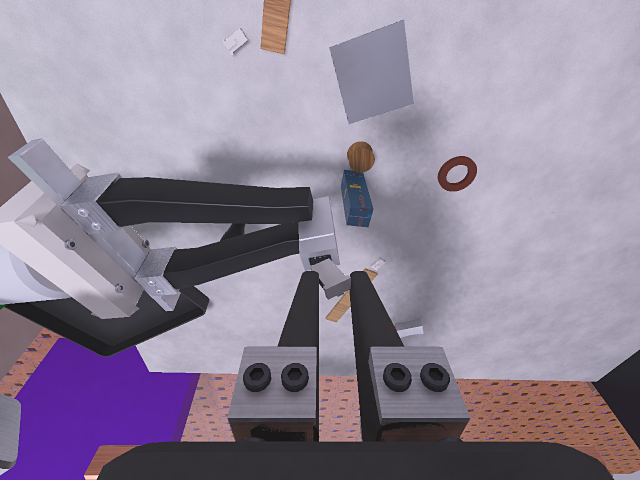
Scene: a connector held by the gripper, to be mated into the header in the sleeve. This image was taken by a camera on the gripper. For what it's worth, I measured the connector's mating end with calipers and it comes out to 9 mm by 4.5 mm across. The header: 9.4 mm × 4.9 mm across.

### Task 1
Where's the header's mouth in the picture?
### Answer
(320, 259)
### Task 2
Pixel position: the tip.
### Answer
(320, 266)
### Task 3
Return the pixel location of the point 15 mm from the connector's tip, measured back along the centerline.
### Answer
(336, 285)
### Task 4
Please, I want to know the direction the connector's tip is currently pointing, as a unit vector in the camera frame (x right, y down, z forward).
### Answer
[-0.40, -0.41, 0.82]
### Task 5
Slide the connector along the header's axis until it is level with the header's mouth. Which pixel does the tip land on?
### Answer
(320, 262)
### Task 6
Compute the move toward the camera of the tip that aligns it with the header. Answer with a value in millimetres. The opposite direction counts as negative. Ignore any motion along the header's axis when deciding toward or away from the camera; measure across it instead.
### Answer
1.5
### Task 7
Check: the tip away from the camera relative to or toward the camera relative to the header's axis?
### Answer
Away
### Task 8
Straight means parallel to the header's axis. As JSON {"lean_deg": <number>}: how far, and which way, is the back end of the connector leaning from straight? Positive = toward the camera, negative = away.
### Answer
{"lean_deg": 16.3}
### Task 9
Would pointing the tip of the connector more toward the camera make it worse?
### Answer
No
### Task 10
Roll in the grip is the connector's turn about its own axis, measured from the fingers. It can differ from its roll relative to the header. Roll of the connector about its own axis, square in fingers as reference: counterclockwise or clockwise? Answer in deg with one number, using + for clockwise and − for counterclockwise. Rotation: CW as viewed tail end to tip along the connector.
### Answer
-13.1
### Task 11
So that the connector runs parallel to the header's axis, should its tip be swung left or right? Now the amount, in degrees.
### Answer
Right, 21.0°
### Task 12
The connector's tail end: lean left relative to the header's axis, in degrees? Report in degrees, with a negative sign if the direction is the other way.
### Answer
-21.0
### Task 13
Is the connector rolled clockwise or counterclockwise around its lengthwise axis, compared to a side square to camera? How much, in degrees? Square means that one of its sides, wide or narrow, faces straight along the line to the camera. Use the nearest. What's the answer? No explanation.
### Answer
Clockwise, 20.3°
